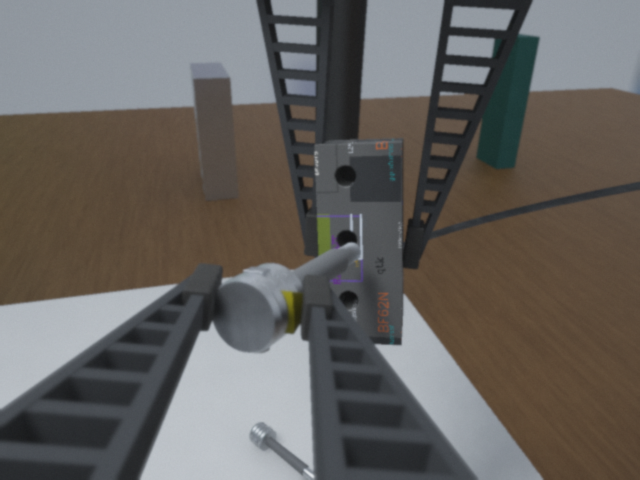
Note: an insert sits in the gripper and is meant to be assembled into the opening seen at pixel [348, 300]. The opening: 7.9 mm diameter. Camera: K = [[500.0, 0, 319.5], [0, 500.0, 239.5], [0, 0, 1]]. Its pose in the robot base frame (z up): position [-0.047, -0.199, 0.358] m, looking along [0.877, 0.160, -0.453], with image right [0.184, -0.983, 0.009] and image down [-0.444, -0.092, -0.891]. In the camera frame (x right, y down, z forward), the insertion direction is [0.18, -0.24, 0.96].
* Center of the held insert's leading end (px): (352, 251)
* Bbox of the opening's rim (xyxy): [338, 291, 358, 310]
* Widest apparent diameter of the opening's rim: 20 px
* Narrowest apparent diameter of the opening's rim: 18 px
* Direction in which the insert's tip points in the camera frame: [0.40, -0.18, 0.90]
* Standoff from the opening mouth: 9.5 mm
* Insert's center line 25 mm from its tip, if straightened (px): (343, 271)
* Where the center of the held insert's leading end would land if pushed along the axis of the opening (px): (355, 245)
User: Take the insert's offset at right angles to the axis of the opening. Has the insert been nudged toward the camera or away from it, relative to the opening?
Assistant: Toward it
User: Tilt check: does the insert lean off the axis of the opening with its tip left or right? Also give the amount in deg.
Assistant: 13° right
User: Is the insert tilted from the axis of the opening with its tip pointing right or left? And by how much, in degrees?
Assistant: 13° right
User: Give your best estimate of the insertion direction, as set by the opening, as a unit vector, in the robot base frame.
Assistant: [0.98, 0.00, -0.22]
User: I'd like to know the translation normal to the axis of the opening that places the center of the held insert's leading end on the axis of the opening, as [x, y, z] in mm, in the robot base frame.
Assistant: [-5.1, 1.1, -22.5]
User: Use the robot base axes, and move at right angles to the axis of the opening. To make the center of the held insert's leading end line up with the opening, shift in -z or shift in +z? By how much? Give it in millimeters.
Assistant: 22.5 mm -z
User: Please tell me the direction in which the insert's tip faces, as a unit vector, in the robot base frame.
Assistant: [0.94, -0.23, -0.24]
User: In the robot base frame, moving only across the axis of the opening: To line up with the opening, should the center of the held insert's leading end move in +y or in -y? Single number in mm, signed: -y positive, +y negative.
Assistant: -1.1
